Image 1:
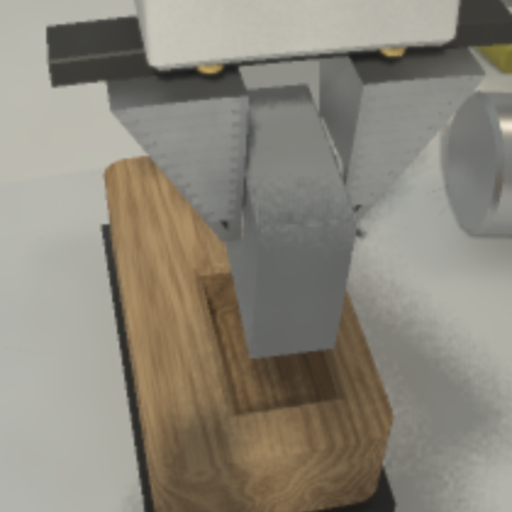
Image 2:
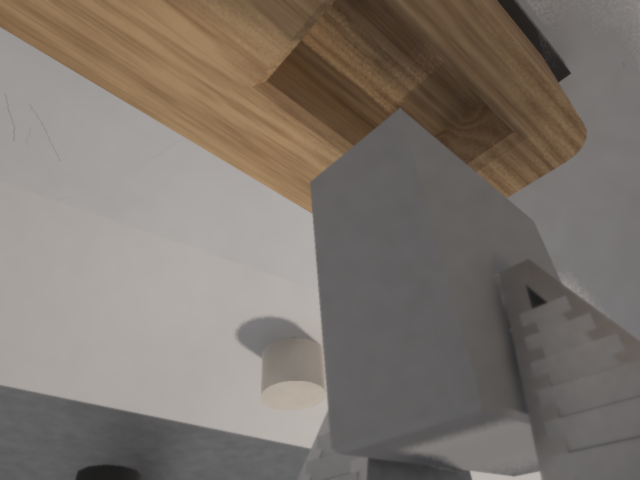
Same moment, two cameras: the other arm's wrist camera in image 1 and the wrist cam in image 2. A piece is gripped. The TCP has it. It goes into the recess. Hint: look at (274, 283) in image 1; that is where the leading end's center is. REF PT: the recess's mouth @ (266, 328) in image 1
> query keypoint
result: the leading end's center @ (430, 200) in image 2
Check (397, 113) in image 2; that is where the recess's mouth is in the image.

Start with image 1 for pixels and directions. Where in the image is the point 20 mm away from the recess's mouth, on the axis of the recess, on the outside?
(268, 274)
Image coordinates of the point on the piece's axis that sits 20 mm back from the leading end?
(279, 226)
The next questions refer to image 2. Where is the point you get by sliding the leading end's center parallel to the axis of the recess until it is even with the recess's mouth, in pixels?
(414, 127)
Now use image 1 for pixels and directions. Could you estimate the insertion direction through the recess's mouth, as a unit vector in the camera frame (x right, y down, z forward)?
[0.11, 0.72, 0.69]
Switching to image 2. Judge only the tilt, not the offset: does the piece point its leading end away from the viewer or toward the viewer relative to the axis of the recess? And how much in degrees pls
5° toward
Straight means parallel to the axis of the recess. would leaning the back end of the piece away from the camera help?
no
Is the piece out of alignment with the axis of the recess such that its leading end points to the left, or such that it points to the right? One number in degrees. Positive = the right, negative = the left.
-3
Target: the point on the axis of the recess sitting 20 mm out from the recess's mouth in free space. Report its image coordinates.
(408, 176)
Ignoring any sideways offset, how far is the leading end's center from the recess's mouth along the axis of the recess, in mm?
22.4 mm
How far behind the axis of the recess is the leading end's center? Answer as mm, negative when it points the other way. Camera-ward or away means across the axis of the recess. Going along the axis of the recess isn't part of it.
4.7
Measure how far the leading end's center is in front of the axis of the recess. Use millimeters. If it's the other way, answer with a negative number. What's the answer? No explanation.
-4.7
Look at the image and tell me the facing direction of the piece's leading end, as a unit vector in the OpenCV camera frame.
[-0.08, -0.80, 0.59]
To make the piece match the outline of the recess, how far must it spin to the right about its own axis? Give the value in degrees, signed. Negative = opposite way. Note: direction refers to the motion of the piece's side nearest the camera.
-2
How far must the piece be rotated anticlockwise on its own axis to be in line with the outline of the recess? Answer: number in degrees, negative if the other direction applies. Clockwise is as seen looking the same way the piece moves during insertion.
2
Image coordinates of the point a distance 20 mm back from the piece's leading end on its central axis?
(457, 294)
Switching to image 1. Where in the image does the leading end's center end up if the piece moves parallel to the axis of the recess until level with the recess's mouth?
(271, 344)
